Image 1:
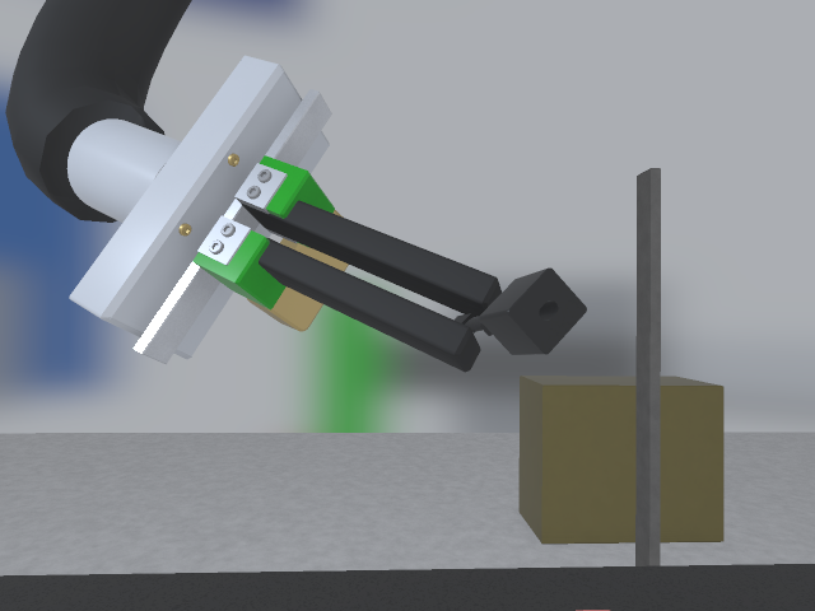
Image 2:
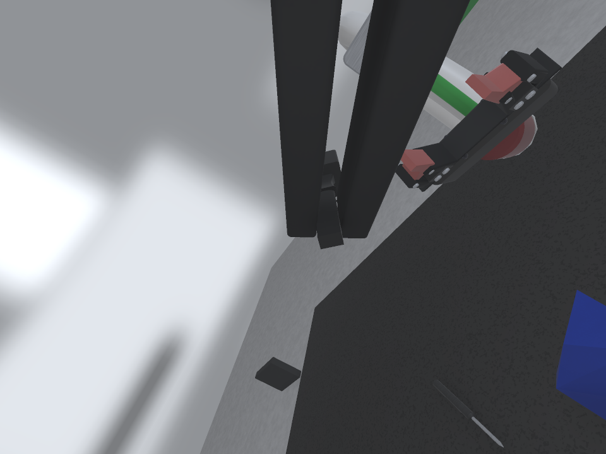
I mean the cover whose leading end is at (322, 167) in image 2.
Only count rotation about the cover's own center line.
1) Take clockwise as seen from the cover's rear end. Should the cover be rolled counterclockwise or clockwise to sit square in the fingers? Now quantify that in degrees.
clockwise, 16°
